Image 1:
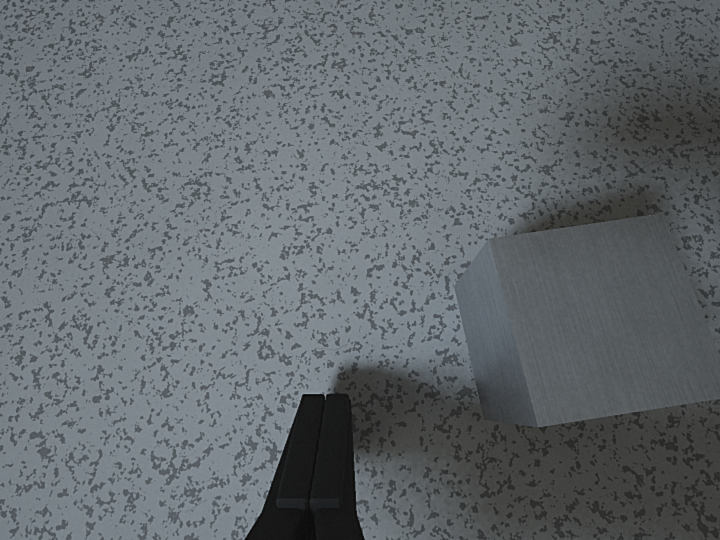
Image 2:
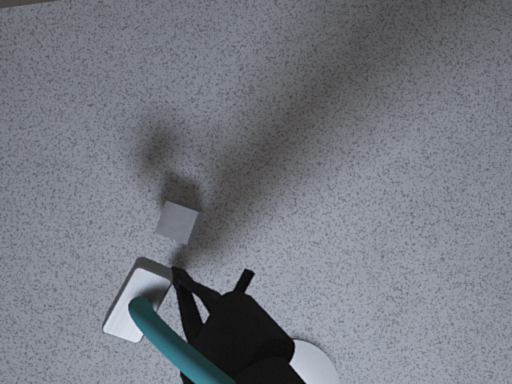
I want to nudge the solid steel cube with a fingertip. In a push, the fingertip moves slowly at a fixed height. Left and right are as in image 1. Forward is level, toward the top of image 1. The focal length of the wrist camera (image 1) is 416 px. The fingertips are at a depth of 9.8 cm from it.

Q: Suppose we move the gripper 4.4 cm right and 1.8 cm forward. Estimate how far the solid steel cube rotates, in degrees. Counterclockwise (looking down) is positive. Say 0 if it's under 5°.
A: 0
